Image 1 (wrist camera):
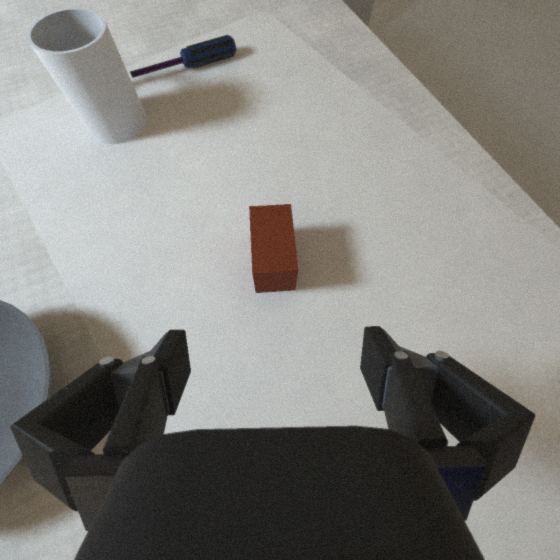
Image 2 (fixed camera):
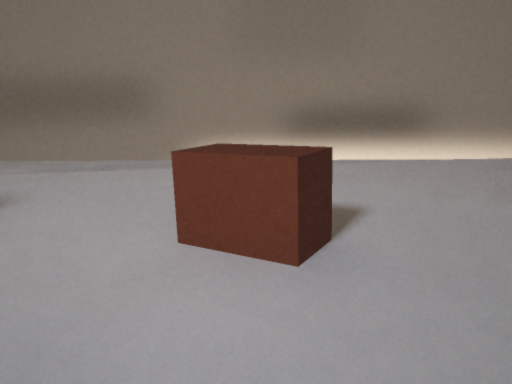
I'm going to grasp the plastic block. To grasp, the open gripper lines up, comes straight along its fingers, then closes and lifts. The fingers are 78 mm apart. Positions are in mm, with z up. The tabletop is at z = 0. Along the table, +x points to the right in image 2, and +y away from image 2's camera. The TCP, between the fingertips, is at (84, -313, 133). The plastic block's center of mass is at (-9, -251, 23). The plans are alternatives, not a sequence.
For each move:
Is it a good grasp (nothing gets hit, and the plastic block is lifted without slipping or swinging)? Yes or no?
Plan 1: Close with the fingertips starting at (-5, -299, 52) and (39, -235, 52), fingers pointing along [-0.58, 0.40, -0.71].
No
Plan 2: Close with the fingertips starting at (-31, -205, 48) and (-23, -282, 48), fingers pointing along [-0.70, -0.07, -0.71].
No
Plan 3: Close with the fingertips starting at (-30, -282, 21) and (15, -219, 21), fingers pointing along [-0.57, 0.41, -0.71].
Yes
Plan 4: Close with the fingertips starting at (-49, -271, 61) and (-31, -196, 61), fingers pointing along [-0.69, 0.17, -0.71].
No
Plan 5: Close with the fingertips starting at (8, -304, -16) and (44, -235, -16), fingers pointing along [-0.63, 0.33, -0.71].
No
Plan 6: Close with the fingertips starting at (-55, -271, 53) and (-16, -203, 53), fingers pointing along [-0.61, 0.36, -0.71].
No
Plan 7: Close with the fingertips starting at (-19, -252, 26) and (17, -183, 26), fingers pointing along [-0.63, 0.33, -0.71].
No
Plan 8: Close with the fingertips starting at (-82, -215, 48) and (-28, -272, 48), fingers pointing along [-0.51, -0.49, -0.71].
No
